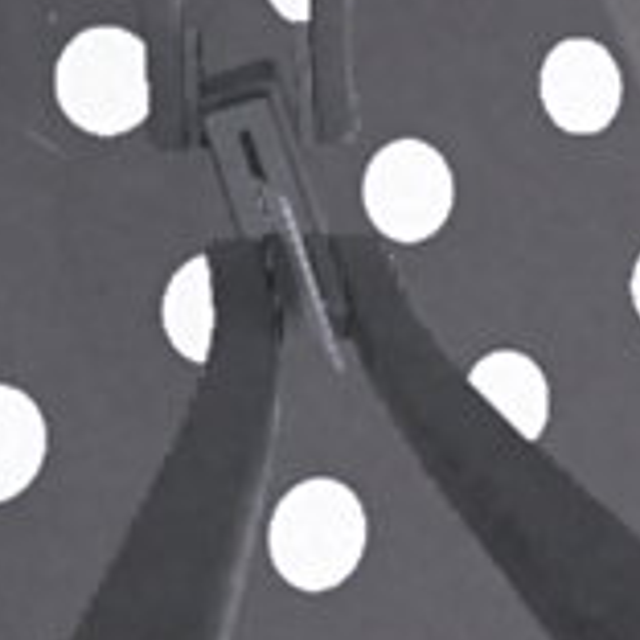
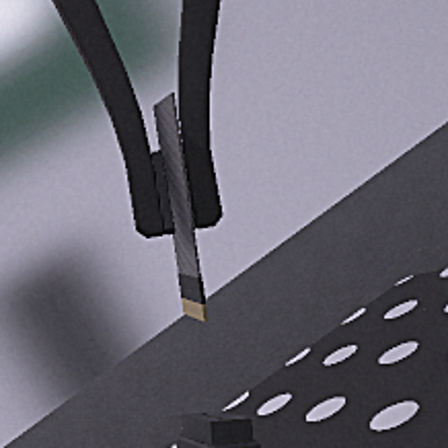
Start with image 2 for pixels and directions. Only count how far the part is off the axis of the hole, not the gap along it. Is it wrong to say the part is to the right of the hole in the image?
Yes
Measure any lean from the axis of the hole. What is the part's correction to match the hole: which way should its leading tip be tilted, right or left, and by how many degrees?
Left, 5 degrees
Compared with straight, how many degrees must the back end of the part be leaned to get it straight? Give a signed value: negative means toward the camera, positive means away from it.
+13°
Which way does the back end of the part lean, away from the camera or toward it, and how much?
Toward the camera, 13 degrees.
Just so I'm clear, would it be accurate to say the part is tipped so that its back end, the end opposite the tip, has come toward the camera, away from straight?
Yes
